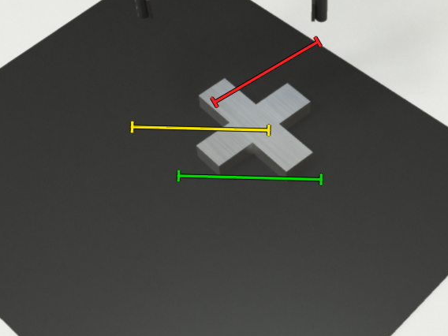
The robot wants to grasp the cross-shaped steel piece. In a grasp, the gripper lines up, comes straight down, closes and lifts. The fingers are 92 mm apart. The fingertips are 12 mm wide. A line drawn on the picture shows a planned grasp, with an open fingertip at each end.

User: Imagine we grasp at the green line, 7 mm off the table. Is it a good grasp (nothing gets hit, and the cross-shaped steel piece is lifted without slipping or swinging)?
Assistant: No.
